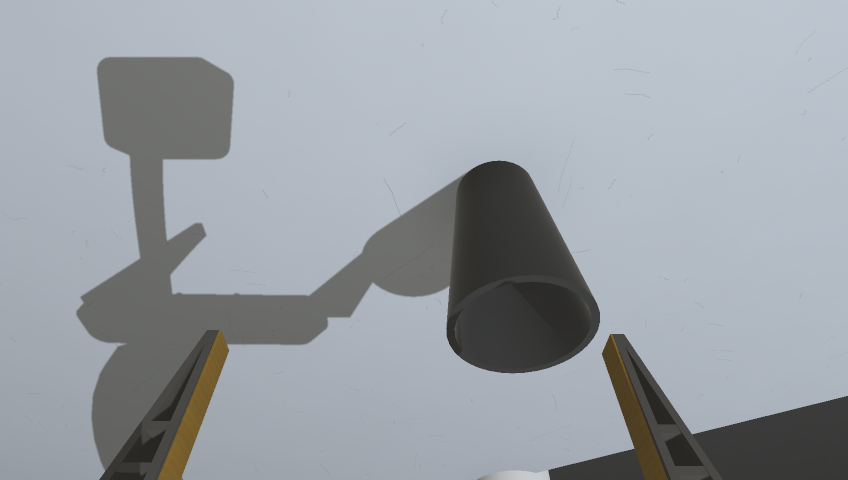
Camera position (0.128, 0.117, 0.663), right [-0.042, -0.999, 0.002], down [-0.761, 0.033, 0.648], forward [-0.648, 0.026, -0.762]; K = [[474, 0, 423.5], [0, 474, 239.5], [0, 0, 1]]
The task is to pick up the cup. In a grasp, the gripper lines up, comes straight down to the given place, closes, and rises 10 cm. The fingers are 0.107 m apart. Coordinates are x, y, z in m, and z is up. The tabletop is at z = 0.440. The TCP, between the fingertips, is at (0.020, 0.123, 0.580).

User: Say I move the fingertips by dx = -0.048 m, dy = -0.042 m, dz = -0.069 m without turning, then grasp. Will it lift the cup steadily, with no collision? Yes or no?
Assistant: Yes
